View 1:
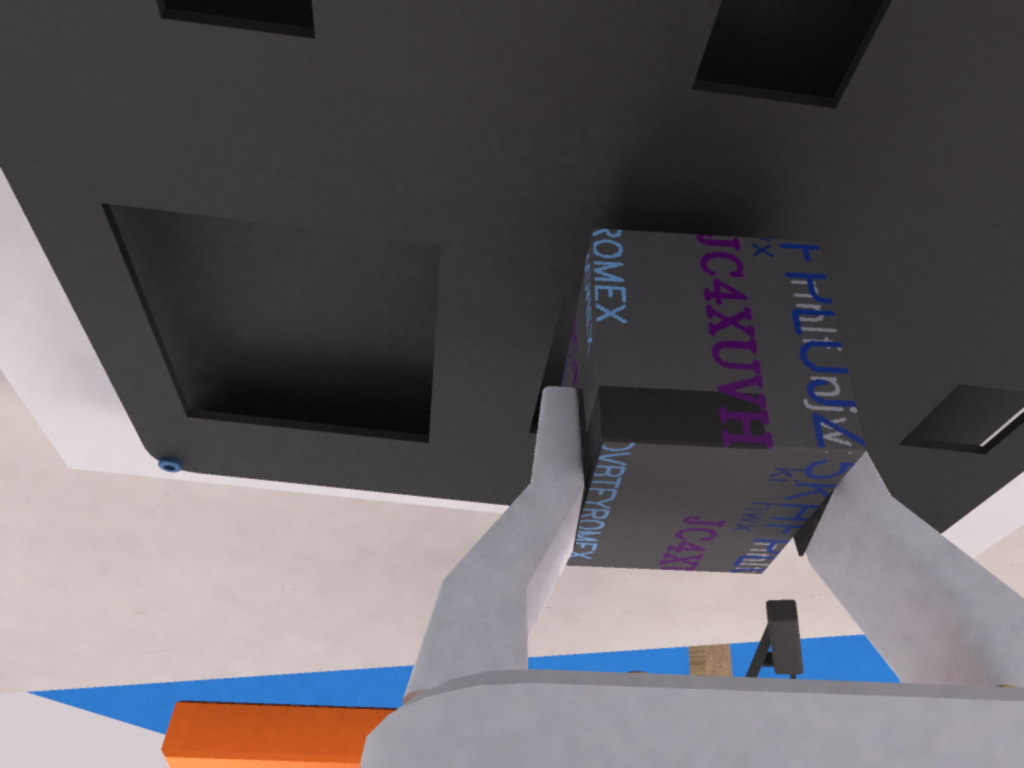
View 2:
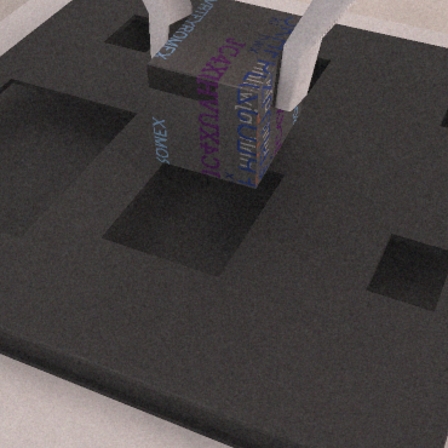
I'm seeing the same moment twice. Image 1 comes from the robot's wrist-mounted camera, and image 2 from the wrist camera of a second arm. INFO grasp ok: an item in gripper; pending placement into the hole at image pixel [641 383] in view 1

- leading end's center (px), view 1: (674, 320)
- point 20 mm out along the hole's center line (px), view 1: (643, 472)
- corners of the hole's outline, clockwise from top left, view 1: (563, 296), (781, 322), (701, 451), (528, 432)
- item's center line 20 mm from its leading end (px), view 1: (684, 422)
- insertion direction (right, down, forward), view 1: [0.06, -0.83, 0.55]
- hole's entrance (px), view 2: (197, 204)
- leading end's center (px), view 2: (232, 135)
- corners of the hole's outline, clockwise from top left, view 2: (178, 144), (285, 174), (219, 277), (100, 237)
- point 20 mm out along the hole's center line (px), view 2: (191, 155)
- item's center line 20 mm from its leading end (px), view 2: (232, 85)
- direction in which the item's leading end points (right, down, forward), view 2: [-0.04, 0.67, 0.74]
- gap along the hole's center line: 6.2 mm
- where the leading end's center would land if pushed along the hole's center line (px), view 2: (233, 150)
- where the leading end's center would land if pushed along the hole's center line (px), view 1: (672, 292)
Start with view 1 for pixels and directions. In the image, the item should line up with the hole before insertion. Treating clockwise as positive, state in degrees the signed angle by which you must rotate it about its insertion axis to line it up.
+3°
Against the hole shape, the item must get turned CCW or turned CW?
CW
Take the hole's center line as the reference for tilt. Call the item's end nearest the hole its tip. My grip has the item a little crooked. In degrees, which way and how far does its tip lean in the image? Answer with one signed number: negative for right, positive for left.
2°
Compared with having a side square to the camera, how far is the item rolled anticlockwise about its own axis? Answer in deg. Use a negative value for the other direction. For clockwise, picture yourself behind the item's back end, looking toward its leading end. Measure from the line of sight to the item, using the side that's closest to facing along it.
-16
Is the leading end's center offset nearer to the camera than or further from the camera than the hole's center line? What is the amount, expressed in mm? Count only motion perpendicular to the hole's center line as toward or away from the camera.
28.2 mm nearer
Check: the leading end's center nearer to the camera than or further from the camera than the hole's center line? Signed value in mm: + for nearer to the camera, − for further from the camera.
28.2
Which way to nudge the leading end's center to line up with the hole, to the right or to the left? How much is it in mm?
6.4 mm left
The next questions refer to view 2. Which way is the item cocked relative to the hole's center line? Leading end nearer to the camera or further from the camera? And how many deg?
1 degree further
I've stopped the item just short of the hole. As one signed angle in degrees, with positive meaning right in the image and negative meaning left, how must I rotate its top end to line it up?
-2°
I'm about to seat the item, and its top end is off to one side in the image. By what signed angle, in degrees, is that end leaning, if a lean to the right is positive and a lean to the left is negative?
2°
